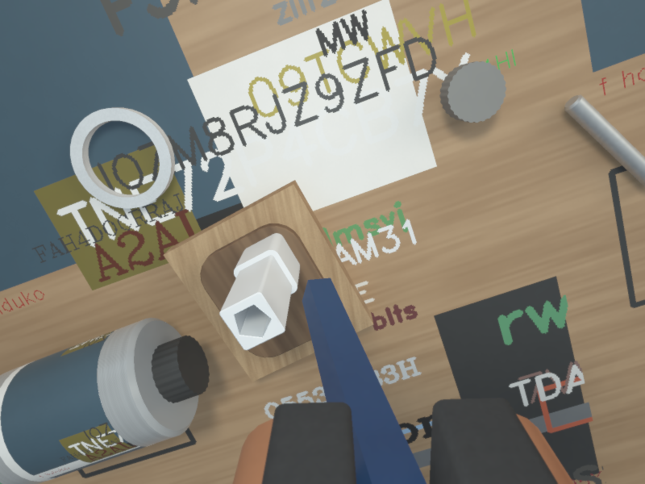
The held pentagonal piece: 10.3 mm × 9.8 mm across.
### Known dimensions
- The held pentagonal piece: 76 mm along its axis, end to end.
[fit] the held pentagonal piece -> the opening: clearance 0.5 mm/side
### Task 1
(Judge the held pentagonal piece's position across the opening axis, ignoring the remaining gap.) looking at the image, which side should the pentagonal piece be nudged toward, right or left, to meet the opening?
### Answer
left
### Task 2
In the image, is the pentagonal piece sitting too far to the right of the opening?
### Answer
Yes
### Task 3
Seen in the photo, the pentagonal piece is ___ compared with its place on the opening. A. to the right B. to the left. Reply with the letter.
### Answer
A
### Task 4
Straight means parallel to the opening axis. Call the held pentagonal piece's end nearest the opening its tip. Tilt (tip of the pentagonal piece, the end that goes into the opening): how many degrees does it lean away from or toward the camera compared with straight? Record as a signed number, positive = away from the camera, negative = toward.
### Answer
5.4°
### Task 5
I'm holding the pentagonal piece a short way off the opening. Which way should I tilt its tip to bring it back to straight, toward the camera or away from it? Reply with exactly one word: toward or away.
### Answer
toward
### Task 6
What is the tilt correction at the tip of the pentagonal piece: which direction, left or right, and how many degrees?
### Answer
Right, 7.3°
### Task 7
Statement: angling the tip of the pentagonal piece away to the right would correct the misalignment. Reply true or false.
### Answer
true
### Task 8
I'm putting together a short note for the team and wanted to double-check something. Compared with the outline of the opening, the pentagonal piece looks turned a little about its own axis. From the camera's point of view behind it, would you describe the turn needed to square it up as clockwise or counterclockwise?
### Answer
Counterclockwise
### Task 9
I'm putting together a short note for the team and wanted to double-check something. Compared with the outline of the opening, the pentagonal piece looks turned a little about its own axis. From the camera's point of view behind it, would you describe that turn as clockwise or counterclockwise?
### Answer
Clockwise
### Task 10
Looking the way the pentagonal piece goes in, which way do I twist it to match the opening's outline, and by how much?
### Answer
Counterclockwise, 26.4°
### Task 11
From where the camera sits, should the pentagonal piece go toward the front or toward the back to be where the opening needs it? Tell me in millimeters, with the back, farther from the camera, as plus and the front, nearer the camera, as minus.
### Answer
+17.6 mm
